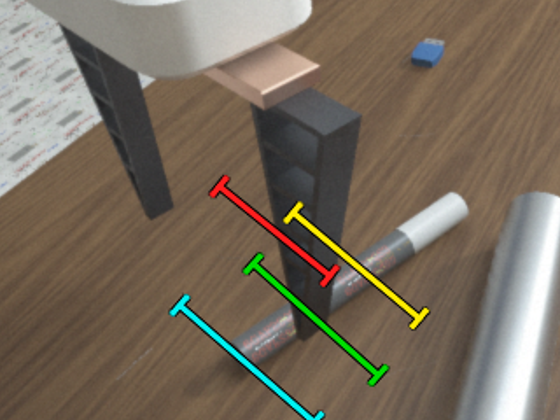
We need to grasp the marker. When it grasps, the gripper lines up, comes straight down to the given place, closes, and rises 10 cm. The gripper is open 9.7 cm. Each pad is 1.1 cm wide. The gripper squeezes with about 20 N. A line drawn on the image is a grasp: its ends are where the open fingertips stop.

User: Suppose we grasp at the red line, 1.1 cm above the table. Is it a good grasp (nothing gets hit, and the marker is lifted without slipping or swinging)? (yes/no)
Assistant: no
